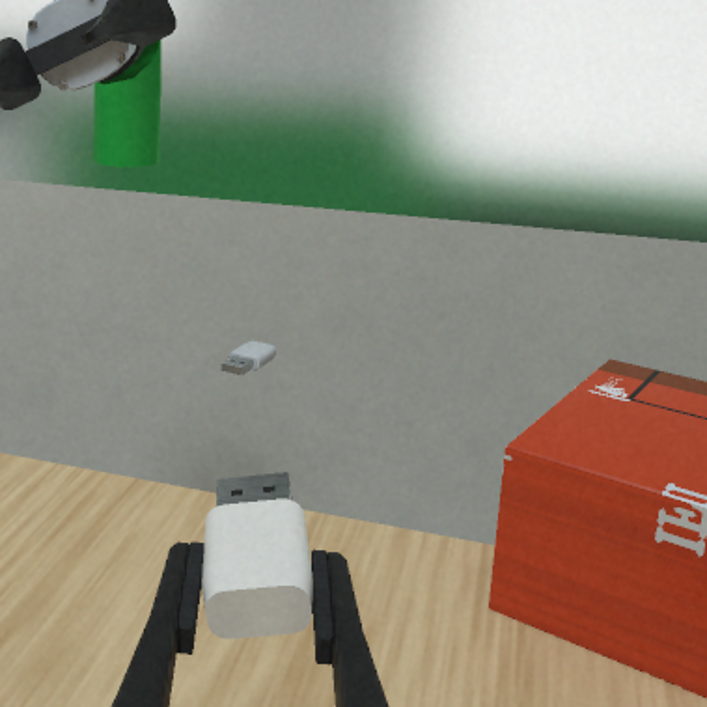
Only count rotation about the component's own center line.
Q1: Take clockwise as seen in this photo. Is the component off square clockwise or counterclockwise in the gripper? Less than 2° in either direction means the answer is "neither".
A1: counterclockwise
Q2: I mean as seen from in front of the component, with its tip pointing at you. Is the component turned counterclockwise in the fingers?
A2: no
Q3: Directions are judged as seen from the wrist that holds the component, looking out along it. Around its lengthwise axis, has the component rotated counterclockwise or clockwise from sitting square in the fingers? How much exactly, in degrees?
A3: counterclockwise, 9°
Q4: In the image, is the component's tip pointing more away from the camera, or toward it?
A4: away
